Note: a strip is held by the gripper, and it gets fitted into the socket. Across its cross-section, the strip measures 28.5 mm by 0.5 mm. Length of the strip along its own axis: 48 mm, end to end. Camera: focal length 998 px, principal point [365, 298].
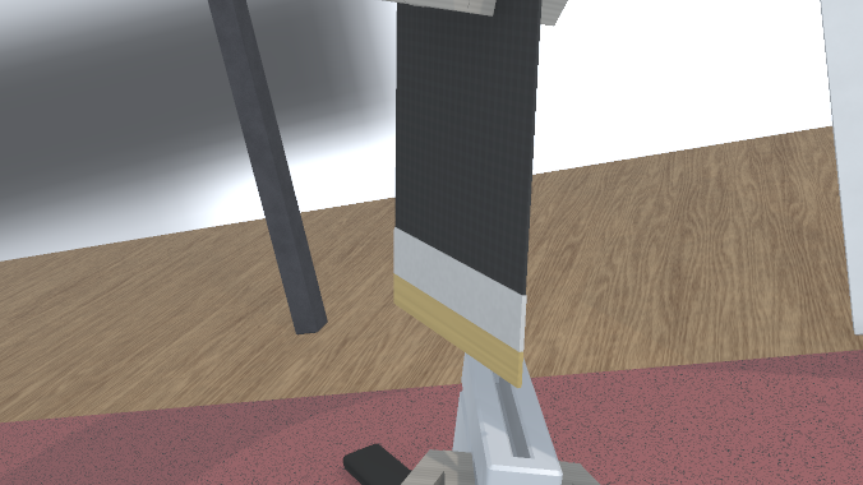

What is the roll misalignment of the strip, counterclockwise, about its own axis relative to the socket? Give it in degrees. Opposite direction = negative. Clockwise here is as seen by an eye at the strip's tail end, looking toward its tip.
27
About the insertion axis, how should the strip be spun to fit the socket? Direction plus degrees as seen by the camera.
CW 27°
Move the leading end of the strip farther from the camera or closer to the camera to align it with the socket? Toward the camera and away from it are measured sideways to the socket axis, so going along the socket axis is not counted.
Farther
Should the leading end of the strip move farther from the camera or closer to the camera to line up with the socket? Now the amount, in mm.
Farther, 1.4 mm
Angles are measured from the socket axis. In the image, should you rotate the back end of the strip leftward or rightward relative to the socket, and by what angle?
Rightward, 5°
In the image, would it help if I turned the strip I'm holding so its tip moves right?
No
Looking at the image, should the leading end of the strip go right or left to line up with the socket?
Right
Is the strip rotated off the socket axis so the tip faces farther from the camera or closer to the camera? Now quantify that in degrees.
Farther, 3°
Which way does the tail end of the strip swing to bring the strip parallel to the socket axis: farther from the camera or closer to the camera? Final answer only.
Farther
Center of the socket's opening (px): [507, 399]
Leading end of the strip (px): [450, 340]
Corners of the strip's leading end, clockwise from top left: [395, 304], [399, 304], [517, 385], [513, 385]
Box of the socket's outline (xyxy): [488, 353, 531, 457]
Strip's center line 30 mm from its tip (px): [458, 73]
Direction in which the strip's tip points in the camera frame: [0.00, 0.94, 0.33]
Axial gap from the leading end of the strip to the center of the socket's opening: 6.7 mm
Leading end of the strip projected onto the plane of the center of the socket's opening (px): [444, 394]
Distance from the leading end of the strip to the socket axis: 7.5 mm
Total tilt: 5°
